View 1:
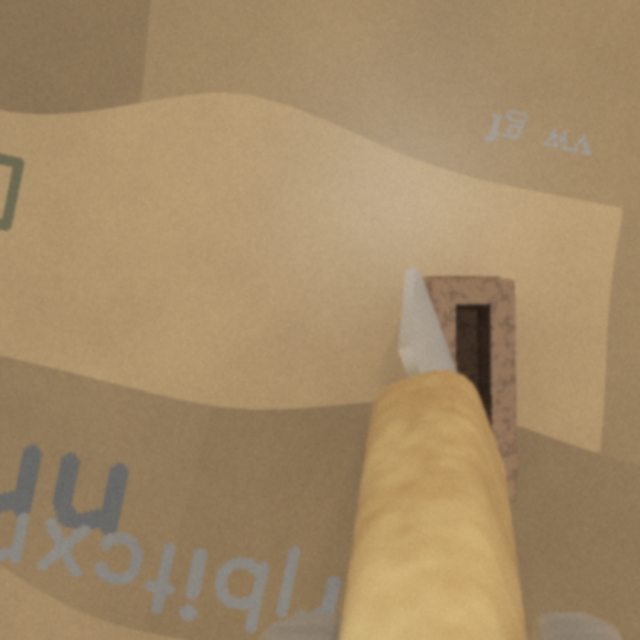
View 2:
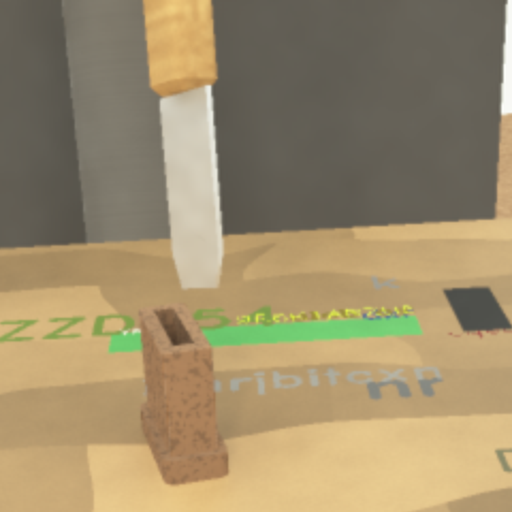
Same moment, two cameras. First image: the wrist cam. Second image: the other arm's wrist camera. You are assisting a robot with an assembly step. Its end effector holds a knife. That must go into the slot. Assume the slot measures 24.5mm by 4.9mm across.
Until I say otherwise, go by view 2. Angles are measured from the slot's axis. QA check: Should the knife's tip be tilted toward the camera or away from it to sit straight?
The tip should be tilted 17° away from the camera.
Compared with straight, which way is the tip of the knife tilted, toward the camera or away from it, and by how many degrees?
Toward the camera, 17°
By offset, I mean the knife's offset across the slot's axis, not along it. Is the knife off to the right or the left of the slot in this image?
The right
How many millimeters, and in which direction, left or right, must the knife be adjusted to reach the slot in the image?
6.8 mm, left
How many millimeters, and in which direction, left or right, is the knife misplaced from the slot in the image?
6.8 mm, right
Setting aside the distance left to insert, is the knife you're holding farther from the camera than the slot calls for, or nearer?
Nearer
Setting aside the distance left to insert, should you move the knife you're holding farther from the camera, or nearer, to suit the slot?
Farther
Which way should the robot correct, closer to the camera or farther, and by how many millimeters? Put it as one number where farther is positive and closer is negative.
+7.5 mm
